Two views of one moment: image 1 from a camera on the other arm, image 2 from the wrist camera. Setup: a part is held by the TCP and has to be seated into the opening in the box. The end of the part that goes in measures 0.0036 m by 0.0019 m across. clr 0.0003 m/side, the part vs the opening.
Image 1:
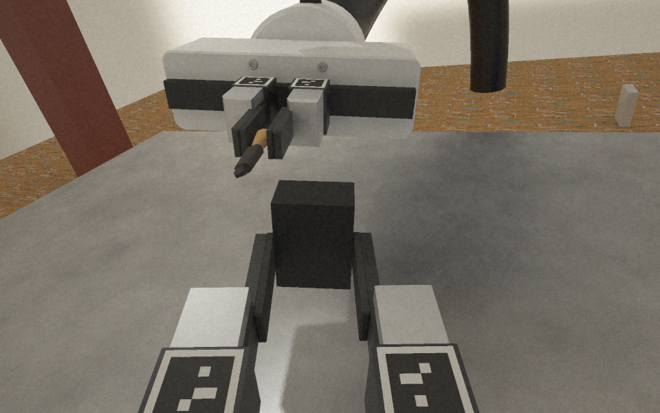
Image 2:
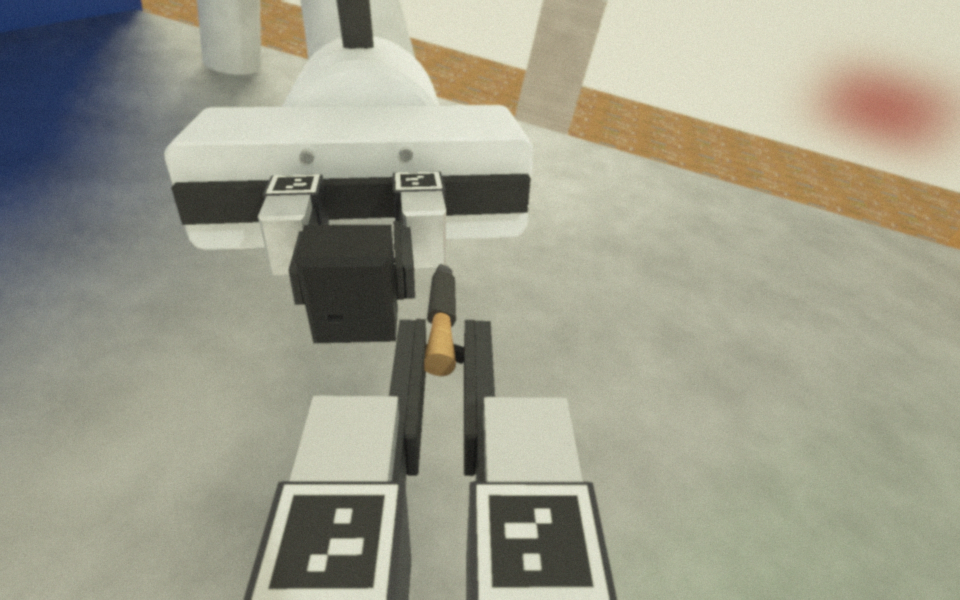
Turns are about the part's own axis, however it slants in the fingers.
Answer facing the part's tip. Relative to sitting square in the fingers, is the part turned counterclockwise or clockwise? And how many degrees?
Counterclockwise, 23 degrees
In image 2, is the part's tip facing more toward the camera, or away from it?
Away
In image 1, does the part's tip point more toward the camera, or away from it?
Toward
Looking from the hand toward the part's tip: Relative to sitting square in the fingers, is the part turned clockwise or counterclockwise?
Clockwise
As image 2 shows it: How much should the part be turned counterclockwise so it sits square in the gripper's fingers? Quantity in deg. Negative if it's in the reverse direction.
23
